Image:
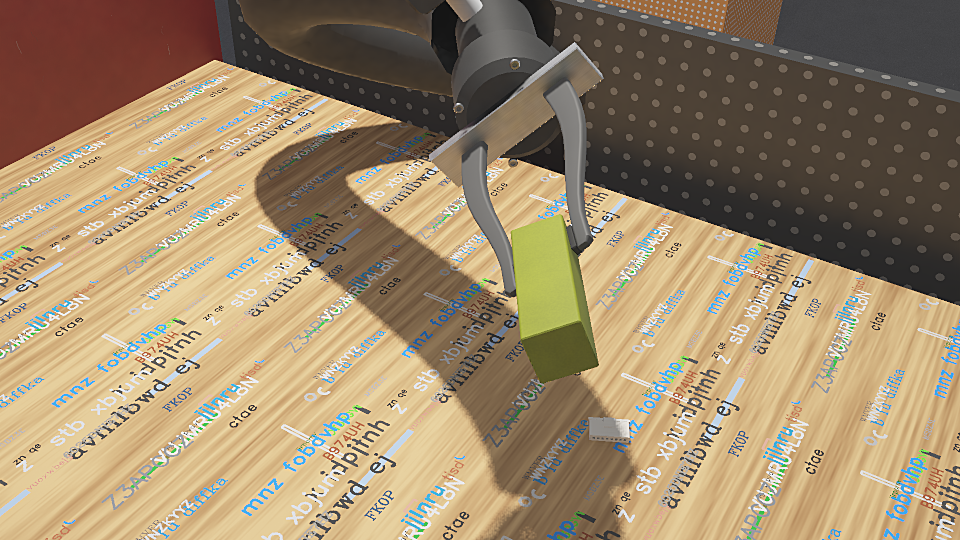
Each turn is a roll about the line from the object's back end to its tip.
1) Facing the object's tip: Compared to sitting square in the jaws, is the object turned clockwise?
Yes

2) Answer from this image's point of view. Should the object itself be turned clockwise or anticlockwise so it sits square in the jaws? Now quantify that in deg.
Anticlockwise, 19 degrees

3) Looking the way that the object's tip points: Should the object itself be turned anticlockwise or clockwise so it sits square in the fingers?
Clockwise
